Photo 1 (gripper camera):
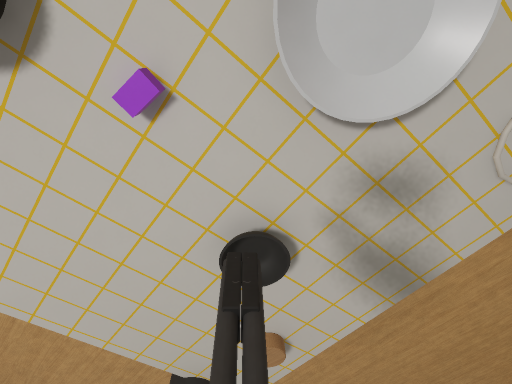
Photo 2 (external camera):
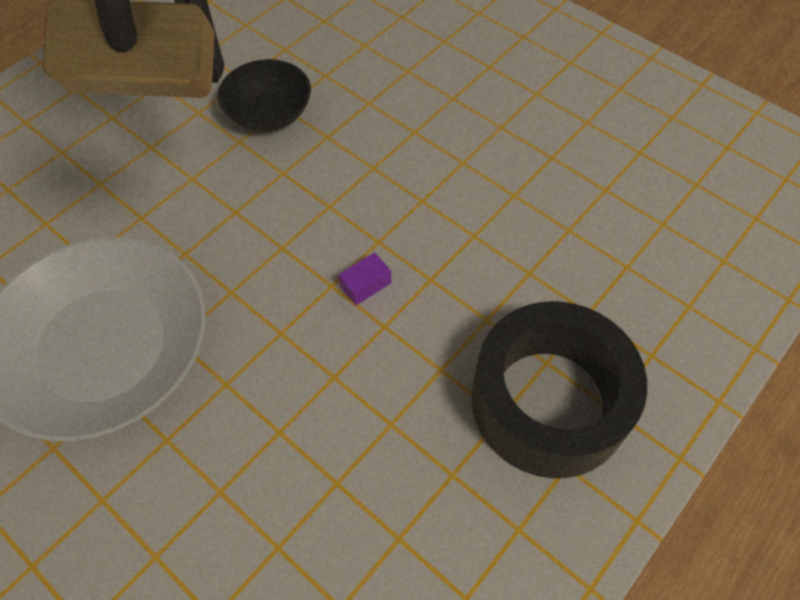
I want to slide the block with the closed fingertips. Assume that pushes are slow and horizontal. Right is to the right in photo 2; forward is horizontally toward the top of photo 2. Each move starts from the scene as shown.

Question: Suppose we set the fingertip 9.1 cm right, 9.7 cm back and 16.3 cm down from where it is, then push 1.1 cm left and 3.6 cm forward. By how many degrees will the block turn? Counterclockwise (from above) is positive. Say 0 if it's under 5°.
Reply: -34

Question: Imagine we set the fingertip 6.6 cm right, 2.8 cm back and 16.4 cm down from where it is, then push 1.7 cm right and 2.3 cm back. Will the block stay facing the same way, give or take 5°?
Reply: No.

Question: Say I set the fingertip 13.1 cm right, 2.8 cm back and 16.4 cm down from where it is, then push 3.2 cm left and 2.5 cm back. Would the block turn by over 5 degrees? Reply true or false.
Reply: true

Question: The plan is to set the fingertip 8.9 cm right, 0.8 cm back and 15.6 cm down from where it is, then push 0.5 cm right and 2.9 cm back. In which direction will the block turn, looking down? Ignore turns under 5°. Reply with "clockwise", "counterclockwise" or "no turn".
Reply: clockwise

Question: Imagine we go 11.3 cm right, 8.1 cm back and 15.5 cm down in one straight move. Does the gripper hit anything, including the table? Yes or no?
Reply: No

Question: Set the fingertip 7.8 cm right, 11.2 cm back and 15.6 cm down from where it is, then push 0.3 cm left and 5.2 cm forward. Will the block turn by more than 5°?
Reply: Yes

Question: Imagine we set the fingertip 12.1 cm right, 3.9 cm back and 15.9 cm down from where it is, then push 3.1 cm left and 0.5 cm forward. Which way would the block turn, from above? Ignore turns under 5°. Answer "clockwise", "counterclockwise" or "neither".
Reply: counterclockwise
